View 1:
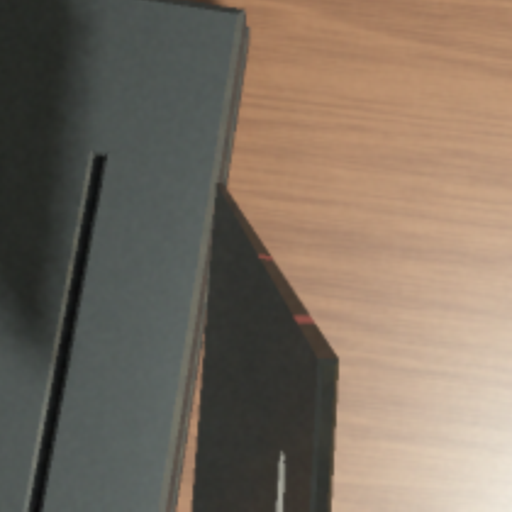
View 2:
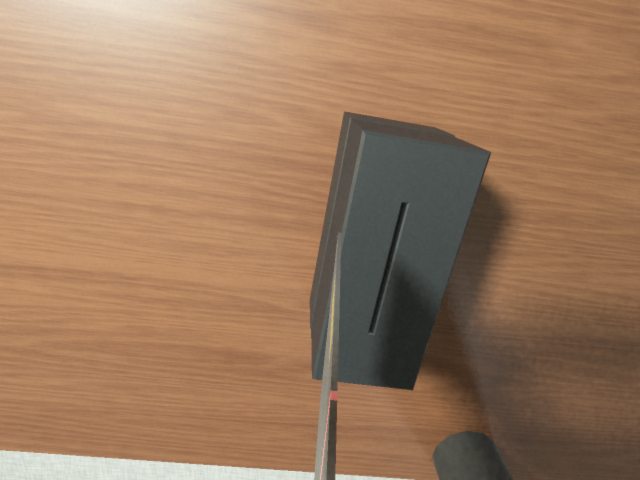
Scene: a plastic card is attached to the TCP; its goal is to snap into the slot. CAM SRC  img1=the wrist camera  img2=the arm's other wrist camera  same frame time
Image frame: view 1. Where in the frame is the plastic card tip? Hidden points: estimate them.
(202, 409)
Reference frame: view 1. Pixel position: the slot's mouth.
(65, 333)
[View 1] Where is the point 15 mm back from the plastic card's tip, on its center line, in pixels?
(207, 452)
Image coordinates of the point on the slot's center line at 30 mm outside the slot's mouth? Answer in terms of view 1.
(19, 386)
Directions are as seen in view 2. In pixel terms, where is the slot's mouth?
(387, 273)
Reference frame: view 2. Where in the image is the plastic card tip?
(330, 318)
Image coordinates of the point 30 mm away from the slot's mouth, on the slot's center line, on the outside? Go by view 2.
(405, 319)
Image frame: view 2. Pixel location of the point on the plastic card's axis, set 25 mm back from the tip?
(326, 377)
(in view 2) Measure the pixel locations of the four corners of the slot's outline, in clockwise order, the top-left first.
(402, 205), (407, 206), (373, 332), (369, 331)
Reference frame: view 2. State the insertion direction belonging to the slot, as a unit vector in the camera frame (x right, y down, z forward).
[-0.03, -0.38, 0.92]
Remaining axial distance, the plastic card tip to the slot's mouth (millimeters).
32.7 mm
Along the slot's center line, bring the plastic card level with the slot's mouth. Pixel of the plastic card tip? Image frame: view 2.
(325, 267)
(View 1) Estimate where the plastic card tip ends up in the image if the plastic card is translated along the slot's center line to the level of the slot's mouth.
(213, 346)
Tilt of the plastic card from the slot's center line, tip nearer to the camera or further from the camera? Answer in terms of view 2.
Further
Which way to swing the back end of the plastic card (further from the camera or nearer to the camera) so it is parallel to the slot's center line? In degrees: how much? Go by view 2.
2° further
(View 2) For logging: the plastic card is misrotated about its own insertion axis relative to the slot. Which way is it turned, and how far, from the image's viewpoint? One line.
counterclockwise 5 degrees
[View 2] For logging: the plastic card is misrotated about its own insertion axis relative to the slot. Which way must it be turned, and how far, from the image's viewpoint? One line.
clockwise 5 degrees
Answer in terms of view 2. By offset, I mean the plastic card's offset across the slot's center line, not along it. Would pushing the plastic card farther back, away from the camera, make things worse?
No
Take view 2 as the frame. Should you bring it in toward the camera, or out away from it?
Out away from it
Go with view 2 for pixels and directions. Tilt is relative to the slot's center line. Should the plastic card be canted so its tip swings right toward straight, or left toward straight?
Left
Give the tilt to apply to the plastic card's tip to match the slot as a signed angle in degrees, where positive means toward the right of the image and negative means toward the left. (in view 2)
-5°
